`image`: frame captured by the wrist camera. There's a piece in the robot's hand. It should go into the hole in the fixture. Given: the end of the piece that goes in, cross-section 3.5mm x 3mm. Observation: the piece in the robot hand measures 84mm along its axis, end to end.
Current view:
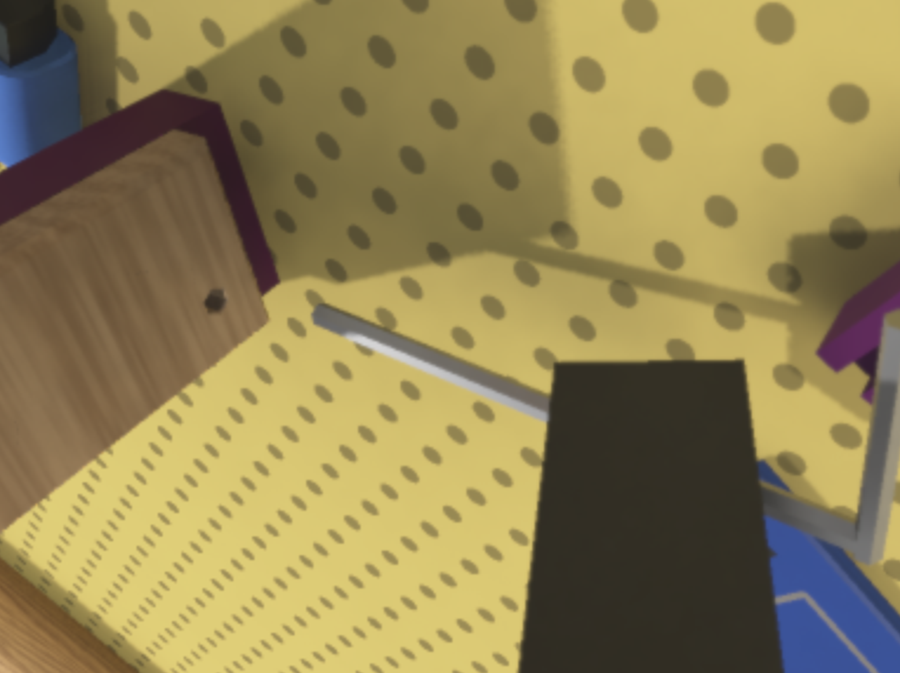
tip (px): (319, 313)
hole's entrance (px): (216, 301)
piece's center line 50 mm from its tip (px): (614, 436)
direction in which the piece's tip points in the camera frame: [-0.85, -0.30, 0.43]
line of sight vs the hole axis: 45°
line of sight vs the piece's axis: 46°
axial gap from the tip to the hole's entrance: 20 mm
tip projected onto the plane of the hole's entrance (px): (215, 277)

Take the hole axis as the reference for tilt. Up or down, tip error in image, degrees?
Up 3°

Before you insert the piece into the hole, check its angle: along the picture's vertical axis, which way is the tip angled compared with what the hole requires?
Up

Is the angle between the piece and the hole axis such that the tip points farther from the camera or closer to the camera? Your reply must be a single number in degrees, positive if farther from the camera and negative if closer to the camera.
4

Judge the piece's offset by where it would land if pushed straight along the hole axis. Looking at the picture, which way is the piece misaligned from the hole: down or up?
Up

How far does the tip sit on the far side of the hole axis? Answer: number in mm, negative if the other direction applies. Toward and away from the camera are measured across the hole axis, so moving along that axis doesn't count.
-2

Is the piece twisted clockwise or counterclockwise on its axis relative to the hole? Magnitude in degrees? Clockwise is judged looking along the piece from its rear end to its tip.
Unclear from this view: probably between 12° clockwise and 19° counterclockwise. I'd look again from closer, or from another side.
